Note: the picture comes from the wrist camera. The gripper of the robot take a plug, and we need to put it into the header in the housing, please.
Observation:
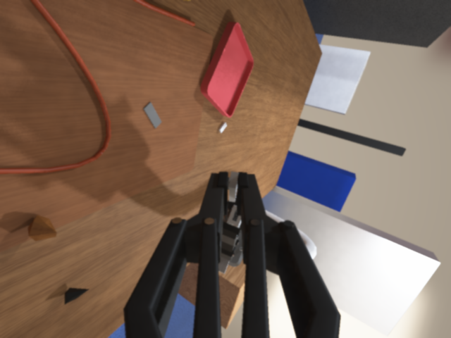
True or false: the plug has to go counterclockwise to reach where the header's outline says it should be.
False.
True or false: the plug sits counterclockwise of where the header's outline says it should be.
True.
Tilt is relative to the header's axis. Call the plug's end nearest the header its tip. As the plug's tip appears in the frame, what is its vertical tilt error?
Tip tilted down
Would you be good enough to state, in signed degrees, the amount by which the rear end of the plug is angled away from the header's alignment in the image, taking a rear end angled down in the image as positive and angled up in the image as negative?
-7.8°
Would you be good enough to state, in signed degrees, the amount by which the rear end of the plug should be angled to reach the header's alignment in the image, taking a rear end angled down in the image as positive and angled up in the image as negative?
+7.8°
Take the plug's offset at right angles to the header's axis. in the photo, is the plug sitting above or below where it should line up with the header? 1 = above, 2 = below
1
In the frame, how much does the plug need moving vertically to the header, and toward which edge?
1.9 mm, toward the bottom edge
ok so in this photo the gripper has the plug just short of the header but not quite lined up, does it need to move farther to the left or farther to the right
farther to the right
